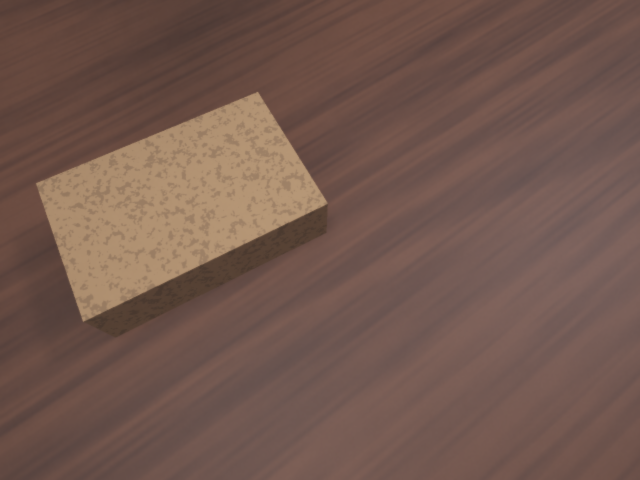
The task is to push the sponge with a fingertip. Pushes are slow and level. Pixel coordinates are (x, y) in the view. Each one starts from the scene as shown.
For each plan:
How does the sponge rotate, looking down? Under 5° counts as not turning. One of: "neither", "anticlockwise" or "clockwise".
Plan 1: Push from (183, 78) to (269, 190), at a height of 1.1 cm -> clockwise
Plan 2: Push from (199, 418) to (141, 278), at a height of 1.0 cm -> clockwise
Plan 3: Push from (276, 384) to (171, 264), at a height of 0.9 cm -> clockwise
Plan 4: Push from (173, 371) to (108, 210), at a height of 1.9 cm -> clockwise
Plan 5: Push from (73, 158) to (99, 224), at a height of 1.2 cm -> anticlockwise
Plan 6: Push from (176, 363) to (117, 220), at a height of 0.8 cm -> clockwise
